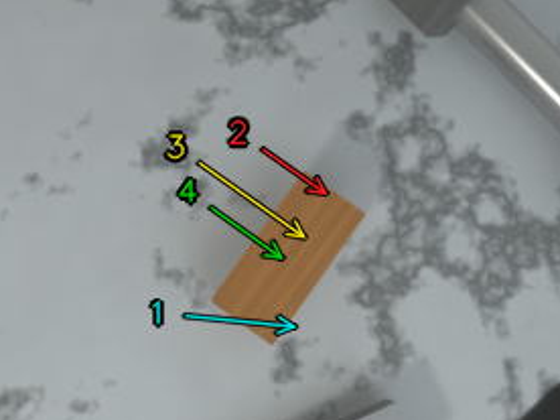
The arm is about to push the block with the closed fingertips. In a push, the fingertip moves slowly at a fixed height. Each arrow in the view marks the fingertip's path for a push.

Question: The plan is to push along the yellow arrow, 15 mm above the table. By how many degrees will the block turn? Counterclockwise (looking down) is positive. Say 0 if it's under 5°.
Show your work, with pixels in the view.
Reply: The push goes from [199, 162] to [303, 236].
In the view, it goes mostly right.
The center of mass is at [286, 260].
The push's line passes above the center of mass.
Pushing right, above the center of mass, turns it clockwise.
Answer: -37
